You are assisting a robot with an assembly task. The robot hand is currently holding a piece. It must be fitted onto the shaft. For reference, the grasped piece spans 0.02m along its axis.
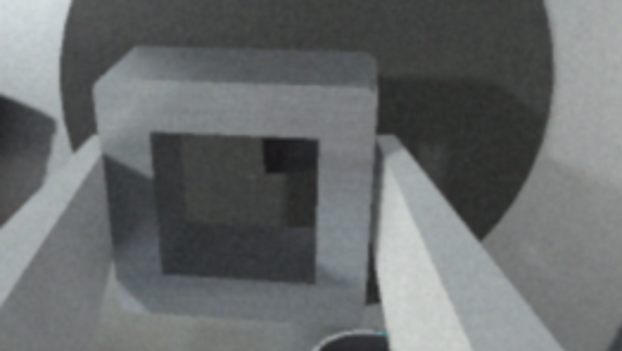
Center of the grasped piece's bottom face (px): [252, 162]
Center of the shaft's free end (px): [301, 133]
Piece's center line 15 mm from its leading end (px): [239, 198]
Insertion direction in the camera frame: [0.04, -0.35, 0.94]
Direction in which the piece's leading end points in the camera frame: [0.13, -0.43, 0.89]
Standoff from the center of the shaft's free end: 15.0 mm
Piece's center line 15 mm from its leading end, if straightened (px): [247, 190]
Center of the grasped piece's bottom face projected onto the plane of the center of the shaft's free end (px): [256, 139]

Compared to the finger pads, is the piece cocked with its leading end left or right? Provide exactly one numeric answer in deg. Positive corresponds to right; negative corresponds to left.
7

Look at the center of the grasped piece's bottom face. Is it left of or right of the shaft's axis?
Left

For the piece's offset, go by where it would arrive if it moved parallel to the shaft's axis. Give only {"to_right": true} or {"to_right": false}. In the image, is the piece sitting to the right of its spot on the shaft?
{"to_right": false}

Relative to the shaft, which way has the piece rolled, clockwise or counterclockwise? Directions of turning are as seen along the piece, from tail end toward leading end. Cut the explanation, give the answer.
Clockwise

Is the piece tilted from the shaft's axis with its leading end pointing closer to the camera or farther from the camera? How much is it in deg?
Closer, 6°

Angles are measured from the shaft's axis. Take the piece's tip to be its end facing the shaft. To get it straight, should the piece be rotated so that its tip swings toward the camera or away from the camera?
Away from the camera

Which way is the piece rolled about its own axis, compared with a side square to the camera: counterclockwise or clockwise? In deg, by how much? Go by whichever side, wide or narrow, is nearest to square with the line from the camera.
Counterclockwise, 19°

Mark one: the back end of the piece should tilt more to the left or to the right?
right

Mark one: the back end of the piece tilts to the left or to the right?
left

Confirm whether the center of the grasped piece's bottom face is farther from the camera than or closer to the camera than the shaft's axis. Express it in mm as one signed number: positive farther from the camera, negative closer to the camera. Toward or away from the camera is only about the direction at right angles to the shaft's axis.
2.2

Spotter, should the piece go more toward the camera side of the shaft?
Yes
